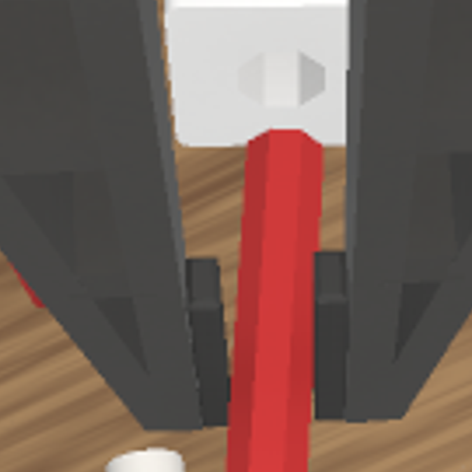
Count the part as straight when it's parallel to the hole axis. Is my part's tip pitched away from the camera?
Yes.
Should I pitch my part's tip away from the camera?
No.
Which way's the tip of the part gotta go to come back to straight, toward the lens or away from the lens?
Toward
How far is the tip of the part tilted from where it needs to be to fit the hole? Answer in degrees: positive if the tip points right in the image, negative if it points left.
+3°
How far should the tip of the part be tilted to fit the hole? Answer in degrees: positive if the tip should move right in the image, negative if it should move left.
-3°
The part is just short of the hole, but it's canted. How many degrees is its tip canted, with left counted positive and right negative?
-3°
